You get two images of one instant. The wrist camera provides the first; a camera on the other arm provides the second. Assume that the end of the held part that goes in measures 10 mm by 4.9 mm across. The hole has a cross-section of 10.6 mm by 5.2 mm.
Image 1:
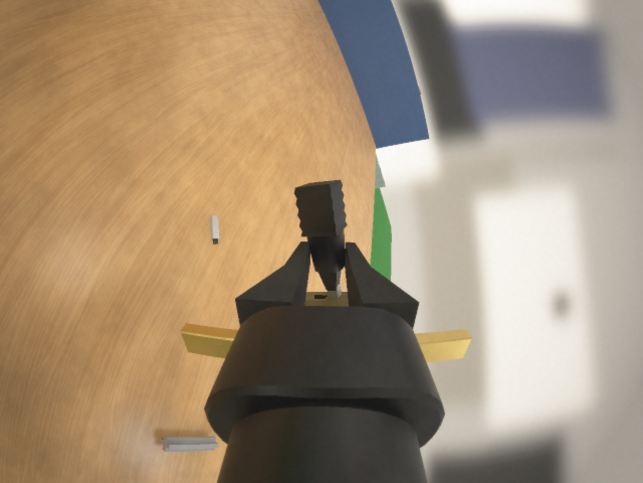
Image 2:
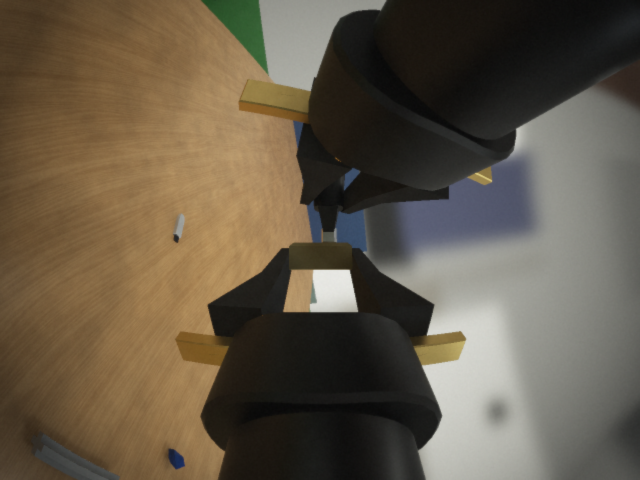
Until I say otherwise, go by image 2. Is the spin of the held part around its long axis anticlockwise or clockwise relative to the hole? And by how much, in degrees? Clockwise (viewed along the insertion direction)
Can't tell exactly from this view: somewhere between 29 deg clockwise and 0 deg. I'd look again from closer, or from another side.
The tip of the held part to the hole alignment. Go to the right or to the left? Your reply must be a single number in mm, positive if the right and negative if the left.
-9.9
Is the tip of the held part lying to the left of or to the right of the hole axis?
Right
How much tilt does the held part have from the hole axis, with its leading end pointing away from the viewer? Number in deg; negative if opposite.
0
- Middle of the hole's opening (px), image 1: [320, 296]
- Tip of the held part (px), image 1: [333, 295]
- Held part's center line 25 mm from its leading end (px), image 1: [329, 263]
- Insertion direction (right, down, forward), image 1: [0.13, 0.94, 0.31]
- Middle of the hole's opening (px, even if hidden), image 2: [313, 243]
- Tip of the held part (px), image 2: [328, 242]
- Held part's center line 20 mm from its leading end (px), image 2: [328, 212]
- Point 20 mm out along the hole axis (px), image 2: [313, 213]
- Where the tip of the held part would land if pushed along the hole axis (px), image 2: [328, 243]
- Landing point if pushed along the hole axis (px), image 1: [334, 297]
